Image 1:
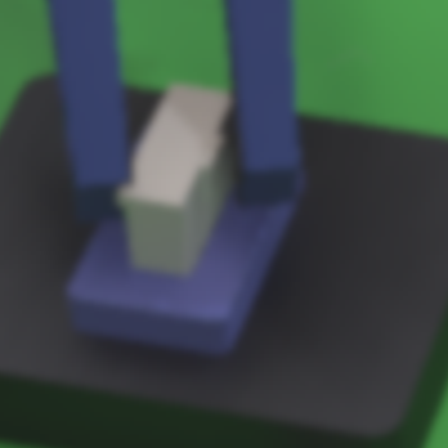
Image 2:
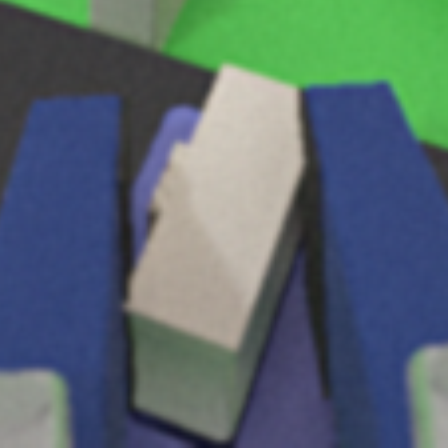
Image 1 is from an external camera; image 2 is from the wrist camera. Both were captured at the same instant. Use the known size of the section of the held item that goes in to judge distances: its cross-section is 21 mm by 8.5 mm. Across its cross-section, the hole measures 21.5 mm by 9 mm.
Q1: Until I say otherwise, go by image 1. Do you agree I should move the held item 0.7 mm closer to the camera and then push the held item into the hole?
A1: Not yet. That move goes the wrong way. Move the held item 0.7 mm farther from the camera. Then guide it straight in.
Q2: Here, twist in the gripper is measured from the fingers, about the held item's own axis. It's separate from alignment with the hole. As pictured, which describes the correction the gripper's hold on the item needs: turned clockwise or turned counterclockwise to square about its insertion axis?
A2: It needs to be turned counterclockwise.
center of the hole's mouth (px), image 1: (185, 217)
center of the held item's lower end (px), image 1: (185, 220)
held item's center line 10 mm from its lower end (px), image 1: (179, 168)
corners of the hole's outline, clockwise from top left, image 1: (179, 160), (240, 170), (191, 277), (129, 266)
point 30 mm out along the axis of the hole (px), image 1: (167, 59)
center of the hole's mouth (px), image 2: (222, 313)
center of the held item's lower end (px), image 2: (223, 302)
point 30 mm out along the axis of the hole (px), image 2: (237, 79)
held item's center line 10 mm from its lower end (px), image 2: (227, 231)
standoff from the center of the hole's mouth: 0.3 mm
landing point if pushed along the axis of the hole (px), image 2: (223, 305)
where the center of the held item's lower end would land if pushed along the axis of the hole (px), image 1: (185, 221)
